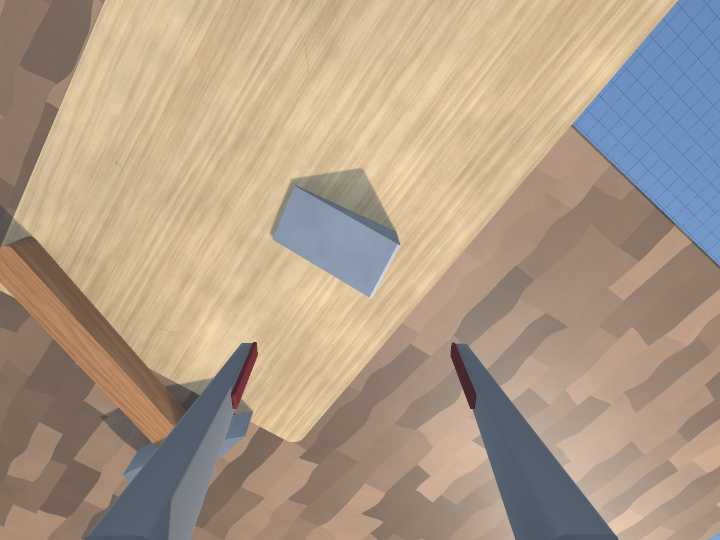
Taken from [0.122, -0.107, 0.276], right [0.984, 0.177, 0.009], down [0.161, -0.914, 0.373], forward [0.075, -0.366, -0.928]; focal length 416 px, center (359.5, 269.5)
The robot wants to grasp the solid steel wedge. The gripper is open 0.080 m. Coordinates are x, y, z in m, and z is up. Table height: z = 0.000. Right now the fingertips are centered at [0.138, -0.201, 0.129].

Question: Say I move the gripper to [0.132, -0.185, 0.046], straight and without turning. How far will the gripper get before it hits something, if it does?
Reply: All the way

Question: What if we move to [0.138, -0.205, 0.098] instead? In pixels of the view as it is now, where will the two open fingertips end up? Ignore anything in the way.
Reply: [270, 321] and [434, 321]

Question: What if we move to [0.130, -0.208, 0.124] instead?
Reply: [238, 354] and [424, 355]

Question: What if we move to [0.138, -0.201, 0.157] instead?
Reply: [239, 392] and [467, 393]

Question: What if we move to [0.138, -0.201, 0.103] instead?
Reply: [269, 318] and [439, 319]

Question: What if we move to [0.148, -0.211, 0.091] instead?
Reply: [291, 327] and [448, 327]

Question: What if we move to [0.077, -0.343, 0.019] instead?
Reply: [193, 414] and [296, 414]

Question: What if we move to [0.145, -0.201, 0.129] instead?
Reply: [273, 350] and [465, 351]

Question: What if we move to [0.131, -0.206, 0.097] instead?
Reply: [256, 320] and [420, 320]
